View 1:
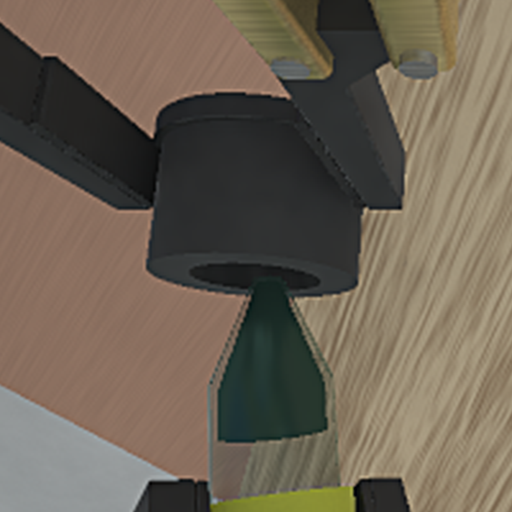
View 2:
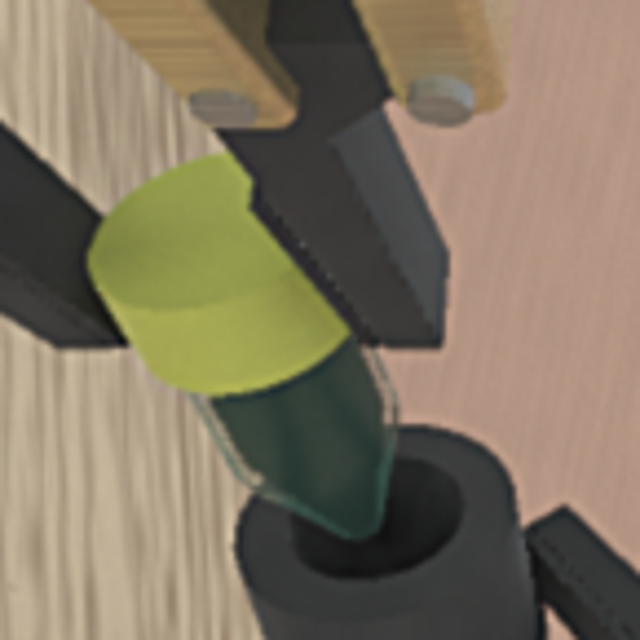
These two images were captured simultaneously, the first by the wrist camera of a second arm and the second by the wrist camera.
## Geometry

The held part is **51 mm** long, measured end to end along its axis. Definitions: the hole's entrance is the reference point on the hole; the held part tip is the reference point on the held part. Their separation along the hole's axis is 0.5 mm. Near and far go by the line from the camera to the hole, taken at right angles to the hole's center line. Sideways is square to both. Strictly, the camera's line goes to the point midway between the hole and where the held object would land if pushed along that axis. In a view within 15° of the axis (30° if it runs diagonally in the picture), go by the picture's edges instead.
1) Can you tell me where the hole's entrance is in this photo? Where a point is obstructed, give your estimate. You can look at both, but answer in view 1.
(256, 278)
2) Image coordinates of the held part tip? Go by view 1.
(268, 280)
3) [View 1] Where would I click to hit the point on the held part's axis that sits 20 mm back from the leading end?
(272, 386)
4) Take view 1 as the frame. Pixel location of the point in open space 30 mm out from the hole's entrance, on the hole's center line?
(240, 442)
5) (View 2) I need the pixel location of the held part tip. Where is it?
(360, 524)
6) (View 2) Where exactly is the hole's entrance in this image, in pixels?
(376, 515)
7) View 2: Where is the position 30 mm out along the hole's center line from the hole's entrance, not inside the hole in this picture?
(329, 337)
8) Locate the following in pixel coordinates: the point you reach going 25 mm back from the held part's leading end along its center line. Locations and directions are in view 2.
(297, 395)
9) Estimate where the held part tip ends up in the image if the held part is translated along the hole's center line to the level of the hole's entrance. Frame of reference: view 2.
(361, 526)
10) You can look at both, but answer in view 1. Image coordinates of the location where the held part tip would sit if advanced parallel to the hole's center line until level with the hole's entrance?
(268, 277)
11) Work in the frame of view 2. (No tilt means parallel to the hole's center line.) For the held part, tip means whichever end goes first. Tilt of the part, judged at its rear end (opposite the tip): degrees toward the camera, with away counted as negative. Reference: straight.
5°
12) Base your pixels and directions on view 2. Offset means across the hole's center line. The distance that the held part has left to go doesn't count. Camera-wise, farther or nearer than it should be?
Nearer
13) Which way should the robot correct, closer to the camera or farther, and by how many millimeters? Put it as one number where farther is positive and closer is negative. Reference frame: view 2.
+1.3 mm
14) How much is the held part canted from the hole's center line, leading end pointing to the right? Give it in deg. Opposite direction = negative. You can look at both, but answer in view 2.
7
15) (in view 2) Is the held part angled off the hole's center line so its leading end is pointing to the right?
yes
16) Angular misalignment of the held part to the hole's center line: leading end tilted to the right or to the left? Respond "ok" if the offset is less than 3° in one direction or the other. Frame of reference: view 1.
left
